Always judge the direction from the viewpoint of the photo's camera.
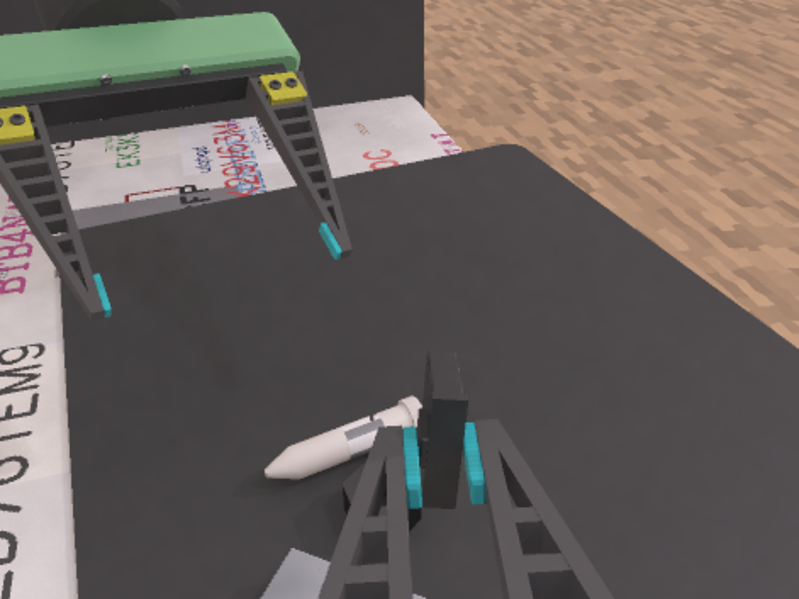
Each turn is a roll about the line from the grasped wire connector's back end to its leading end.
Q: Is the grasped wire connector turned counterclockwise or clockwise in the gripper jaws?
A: Clockwise
